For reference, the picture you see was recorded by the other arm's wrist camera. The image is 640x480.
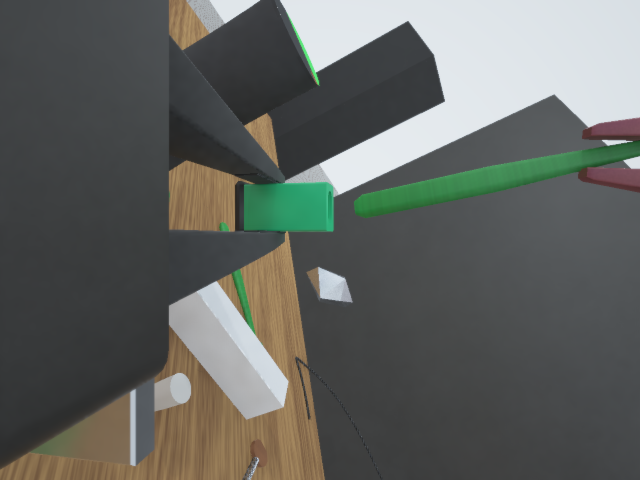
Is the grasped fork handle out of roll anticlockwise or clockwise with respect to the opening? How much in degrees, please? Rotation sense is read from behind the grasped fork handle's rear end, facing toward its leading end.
Clockwise, 16°
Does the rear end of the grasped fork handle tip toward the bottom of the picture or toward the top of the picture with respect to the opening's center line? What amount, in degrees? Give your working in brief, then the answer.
Leading end at (355, 208)
50 mm back along its center line: (475, 182)
If it were straight, that would be at (475, 206)
The difference has a component of 23.1 px toward the top of the picture
At about 2.48 px/mm, that's 23.1 / 2.48 = 9.3 mm
Its rear end leans asin(9.3 / 50) = 11° that way, so its leading end points toward the bottom of the picture
Answer: Up, 11°
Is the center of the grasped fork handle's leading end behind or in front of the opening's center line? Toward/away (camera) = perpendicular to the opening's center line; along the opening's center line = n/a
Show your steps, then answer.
Leading end at (355, 208), opening at (330, 207)
Gap along the axis ≈ 9.8 mm
Pushed straight in, it lands at (333, 208)
Its miss has a component of 3.7 px away from the viewer
Scale that way ≈ 0.44 px/mm
Offset = 3.7 / 0.44 = 8.4 mm
Answer: Behind
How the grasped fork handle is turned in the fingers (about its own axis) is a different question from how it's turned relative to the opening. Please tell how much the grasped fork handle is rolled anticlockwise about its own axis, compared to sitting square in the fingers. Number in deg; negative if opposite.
-19
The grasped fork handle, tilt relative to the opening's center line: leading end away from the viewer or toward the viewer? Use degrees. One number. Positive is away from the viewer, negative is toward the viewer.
7
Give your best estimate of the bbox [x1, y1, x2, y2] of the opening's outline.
[327, 191, 332, 223]
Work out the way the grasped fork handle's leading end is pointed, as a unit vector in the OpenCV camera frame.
[-0.92, 0.18, 0.34]
